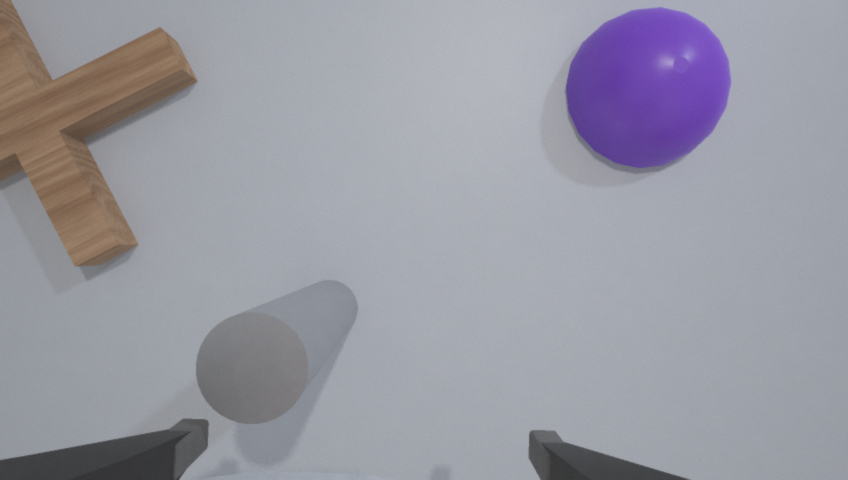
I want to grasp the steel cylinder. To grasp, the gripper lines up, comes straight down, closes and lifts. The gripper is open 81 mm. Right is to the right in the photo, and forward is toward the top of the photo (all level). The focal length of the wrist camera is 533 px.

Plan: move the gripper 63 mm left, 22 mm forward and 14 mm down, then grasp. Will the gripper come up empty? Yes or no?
Yes
